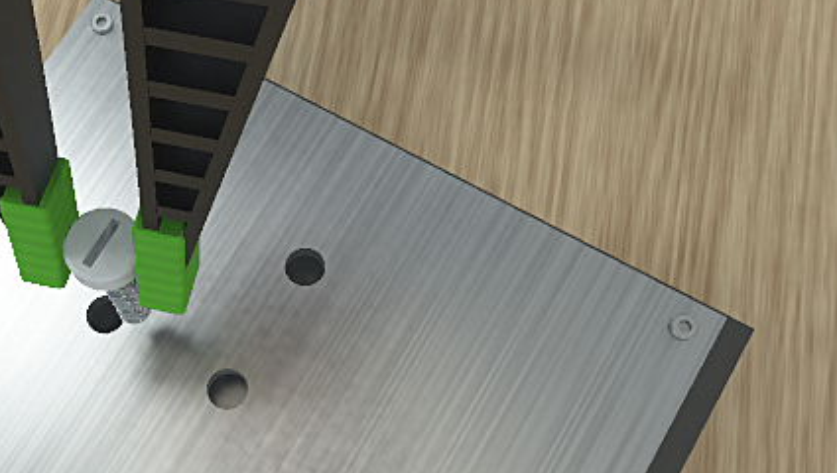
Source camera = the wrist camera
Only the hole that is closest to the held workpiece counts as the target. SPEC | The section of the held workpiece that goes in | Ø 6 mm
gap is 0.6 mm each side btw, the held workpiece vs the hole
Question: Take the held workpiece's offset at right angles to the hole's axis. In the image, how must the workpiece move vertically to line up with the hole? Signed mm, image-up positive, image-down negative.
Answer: +1.6 mm
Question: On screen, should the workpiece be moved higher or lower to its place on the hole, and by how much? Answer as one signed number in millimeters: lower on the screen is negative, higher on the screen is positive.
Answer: +1.6 mm
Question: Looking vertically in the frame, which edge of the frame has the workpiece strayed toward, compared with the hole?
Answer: The bottom edge
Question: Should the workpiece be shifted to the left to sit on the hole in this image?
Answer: Yes
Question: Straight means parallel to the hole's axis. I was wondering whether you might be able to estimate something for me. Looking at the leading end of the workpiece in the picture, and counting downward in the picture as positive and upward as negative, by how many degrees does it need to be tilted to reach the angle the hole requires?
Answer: -2°
